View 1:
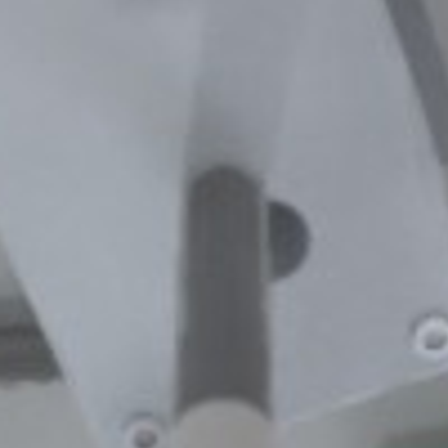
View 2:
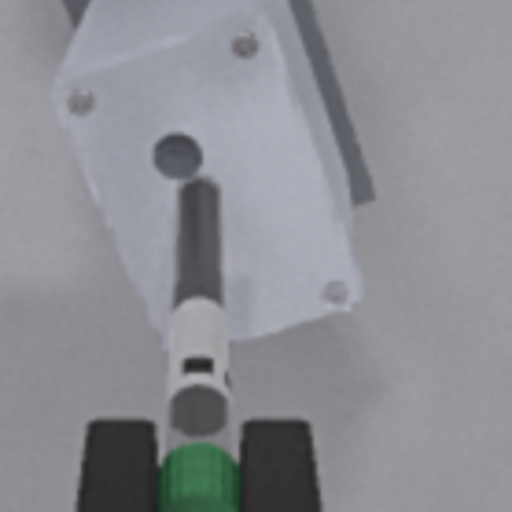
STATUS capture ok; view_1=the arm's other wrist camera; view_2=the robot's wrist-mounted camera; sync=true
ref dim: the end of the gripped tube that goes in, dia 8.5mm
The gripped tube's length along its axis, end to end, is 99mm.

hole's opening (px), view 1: (263, 241)
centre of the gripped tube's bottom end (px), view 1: (224, 193)
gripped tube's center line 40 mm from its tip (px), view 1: (224, 391)
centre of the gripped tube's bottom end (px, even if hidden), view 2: (198, 193)
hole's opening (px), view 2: (177, 157)
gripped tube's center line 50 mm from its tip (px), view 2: (198, 325)
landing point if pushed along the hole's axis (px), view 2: (199, 189)
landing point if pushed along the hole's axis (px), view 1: (222, 183)

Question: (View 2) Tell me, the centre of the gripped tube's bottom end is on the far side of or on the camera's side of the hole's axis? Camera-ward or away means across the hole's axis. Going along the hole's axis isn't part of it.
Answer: far side

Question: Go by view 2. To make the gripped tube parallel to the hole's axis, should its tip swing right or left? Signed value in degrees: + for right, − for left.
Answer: 3

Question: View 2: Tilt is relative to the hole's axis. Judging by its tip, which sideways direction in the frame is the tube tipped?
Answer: Left
